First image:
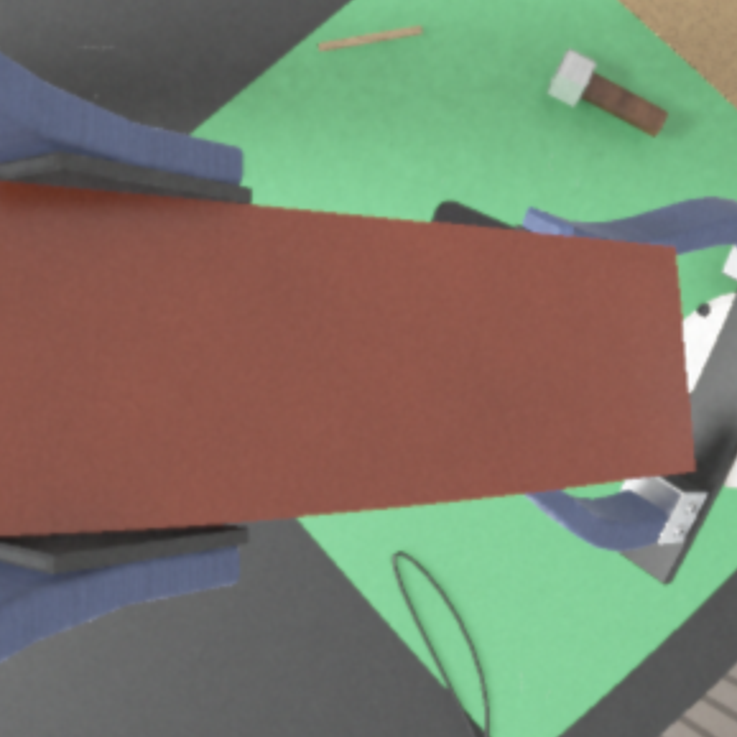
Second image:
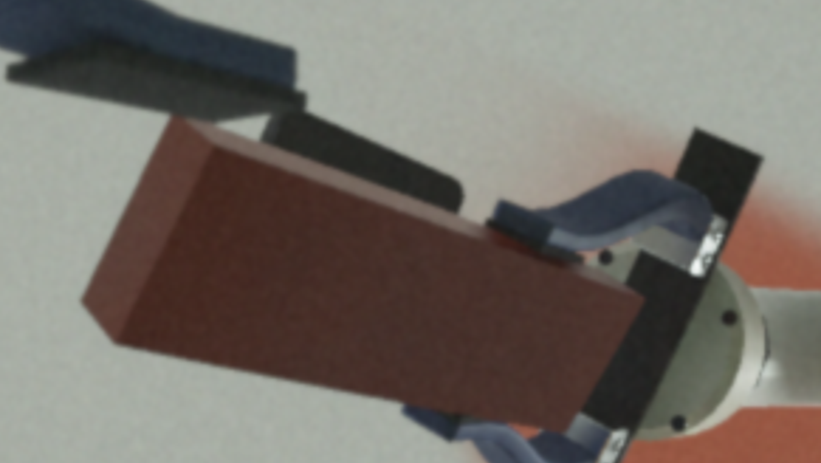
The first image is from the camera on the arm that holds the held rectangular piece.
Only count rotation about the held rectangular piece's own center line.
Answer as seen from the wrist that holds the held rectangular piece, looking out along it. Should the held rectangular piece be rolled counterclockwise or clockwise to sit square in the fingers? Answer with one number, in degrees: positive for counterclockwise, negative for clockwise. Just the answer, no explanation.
-6
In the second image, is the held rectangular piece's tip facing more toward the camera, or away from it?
toward
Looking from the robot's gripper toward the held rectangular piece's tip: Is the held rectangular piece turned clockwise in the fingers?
no
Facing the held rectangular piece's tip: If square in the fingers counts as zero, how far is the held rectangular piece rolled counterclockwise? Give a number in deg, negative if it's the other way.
-6
